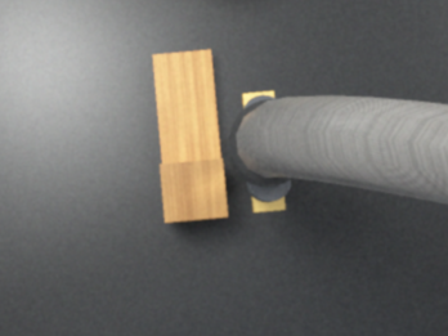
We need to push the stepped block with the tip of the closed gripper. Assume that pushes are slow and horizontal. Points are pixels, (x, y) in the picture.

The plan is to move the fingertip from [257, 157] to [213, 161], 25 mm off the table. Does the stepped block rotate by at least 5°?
No

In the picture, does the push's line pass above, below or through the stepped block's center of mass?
Through it

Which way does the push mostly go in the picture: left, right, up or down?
left
